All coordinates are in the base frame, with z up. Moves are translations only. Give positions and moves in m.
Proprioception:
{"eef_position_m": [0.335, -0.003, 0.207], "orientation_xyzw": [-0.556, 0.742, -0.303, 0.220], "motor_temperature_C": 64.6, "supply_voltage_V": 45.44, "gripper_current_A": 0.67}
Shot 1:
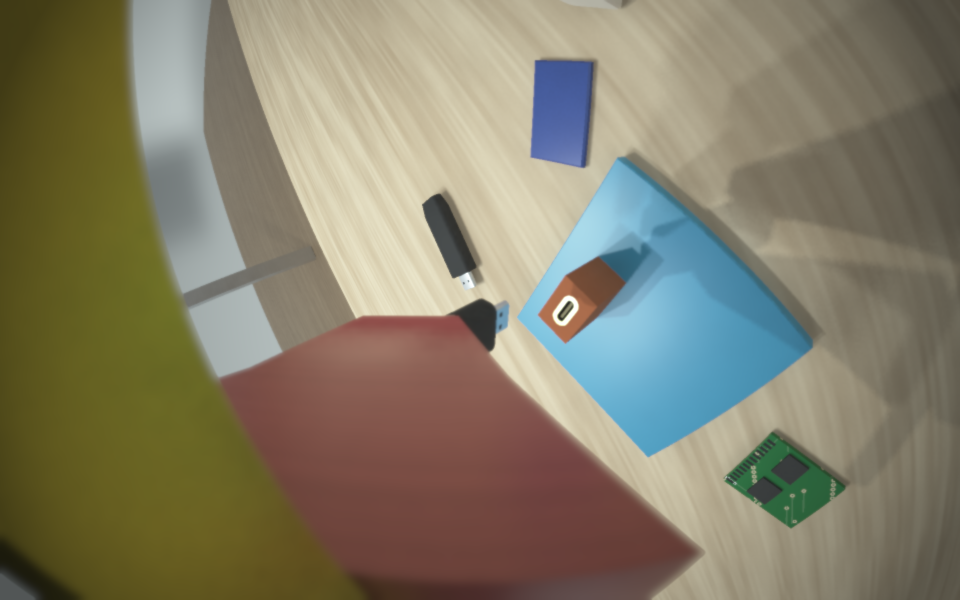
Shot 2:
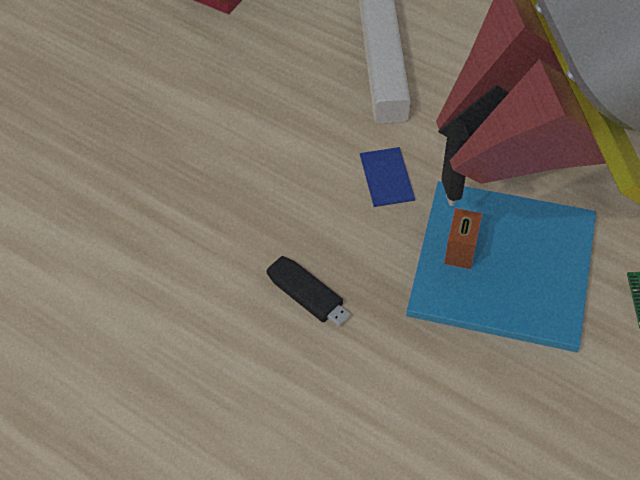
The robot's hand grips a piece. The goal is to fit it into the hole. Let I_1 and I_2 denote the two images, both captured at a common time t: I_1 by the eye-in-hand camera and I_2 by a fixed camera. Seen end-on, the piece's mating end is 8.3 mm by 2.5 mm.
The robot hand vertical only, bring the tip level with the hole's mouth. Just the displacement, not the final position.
[0.000, 0.000, -0.017]

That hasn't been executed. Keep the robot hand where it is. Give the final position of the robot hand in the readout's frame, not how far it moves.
[0.335, -0.003, 0.207]

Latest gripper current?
0.67 A
